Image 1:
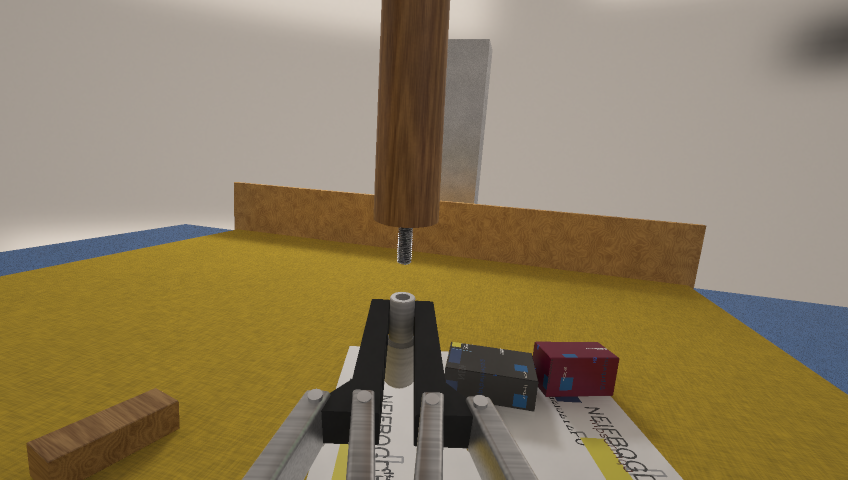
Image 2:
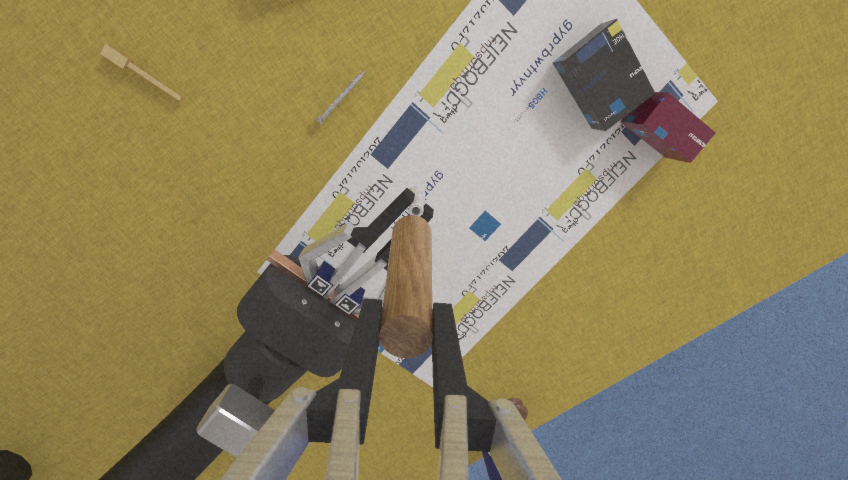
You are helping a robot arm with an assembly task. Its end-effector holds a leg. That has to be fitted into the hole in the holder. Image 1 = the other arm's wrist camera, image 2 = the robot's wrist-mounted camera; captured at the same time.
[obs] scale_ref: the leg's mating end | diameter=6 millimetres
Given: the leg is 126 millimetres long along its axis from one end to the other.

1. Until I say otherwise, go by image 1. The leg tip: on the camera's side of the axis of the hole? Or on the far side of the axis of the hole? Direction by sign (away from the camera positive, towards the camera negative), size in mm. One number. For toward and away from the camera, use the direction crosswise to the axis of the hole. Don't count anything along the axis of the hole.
-3.1
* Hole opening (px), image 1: [402, 296]
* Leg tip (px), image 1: [404, 262]
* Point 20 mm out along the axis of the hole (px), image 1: [404, 253]
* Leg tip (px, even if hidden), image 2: [412, 222]
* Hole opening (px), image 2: [415, 211]
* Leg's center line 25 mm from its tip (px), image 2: [411, 237]
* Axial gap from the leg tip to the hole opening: 17.3 mm
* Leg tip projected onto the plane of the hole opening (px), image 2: [413, 214]
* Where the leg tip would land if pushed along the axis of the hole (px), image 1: [402, 300]
